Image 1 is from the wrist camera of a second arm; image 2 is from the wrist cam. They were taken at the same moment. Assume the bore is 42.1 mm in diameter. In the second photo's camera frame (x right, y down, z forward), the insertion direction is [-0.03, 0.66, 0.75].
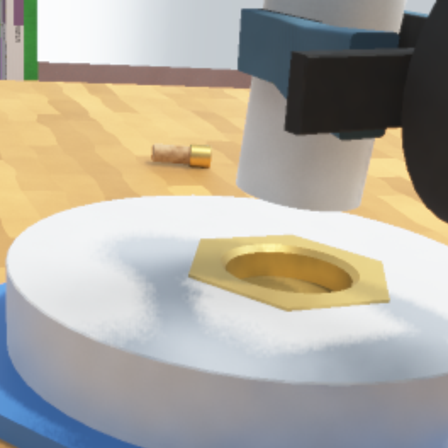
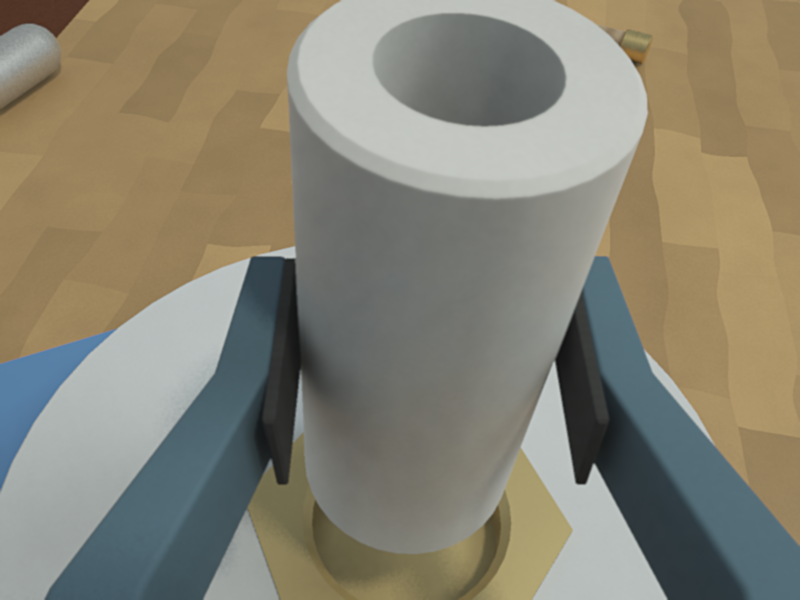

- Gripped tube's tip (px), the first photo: [298, 191]
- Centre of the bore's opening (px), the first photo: [290, 267]
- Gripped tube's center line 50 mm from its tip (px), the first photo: [331, 19]
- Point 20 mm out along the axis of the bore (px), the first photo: [298, 207]
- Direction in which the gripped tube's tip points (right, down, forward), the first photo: [-0.14, 0.85, 0.51]
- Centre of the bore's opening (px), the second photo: [407, 512]
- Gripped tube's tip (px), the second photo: [406, 455]
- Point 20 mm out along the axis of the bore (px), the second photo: [411, 468]
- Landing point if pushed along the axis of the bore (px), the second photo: [402, 512]
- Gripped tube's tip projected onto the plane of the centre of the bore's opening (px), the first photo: [287, 267]
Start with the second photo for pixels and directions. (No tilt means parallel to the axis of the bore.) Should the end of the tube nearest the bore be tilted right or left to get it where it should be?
right
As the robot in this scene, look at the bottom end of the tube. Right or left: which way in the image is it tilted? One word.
left
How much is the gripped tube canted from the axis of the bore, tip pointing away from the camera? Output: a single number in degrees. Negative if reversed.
1
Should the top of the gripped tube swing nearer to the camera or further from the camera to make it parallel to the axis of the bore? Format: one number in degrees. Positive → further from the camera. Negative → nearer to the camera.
1
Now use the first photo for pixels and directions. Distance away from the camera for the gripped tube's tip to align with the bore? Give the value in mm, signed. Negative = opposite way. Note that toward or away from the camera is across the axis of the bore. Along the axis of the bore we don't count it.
1
